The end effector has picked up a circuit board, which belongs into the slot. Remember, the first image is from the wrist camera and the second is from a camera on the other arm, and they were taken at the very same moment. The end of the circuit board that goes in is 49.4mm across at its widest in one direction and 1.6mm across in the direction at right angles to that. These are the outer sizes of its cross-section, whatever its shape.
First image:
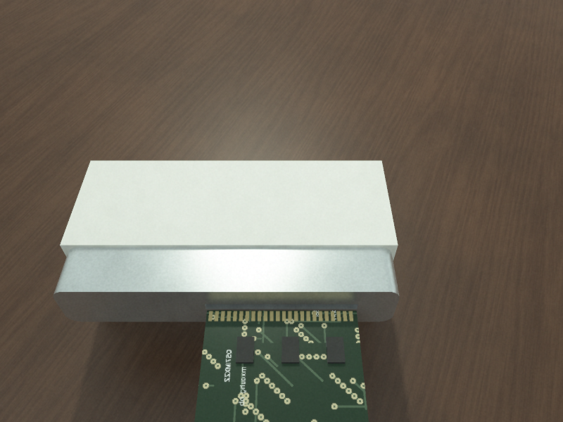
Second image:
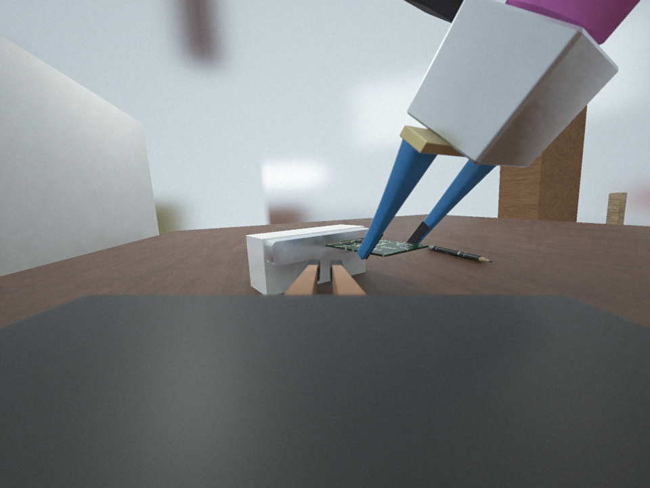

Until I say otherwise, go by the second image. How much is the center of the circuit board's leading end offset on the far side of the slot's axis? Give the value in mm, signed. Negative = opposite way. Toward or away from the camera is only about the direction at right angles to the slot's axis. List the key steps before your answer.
The second image: leading end at (347, 242), slot at (346, 242)
The first image: leading end at (281, 311), slot at (281, 306)
Let g be the gap along the axis, d the offset away from the second image's camera, and s the offset downward in the second image
s ≈ -0.2 mm
In the second image it looks 1.2 mm out along the axis: 0.64 g + 0.77 d = 1.2
In the first image it looks 0.1 mm across the axis (right is positive): 0.97 d - 0.24 s = 0.1
Solving: g = 1.8 mm, d = 0.1 mm
Final answer: +0.1
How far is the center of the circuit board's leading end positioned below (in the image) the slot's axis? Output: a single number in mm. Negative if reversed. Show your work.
Leading end at (347, 242), slot at (346, 242)
Gap along the axis ≈ 1.9 mm
Pushed straight in, it lands at (346, 241)
Its miss has a component of 0.3 px up in the image
Scale that way ≈ 1.06 px/mm
Offset = 0.3 / 1.06 = 0.3 mm
Final answer: -0.3
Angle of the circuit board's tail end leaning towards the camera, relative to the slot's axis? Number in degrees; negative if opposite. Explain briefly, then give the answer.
If it were straight, the circuit board would be seen about 40° from end-on
It's seen about 40° from end-on
Its tail end leans 40 - 40 = 0°
Final answer: 0
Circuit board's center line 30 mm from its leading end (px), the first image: (281, 402)
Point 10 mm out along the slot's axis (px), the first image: (281, 334)
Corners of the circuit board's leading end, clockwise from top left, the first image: (208, 310), (354, 310), (354, 312), (209, 312)
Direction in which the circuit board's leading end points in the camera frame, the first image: [0.00, -0.76, 0.65]
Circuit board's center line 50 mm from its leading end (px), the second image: (387, 247)
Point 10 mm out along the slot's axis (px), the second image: (352, 243)
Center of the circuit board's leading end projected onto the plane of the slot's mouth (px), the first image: (281, 306)
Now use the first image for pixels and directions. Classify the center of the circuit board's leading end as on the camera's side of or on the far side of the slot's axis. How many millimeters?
Camera's side, 0.2 mm
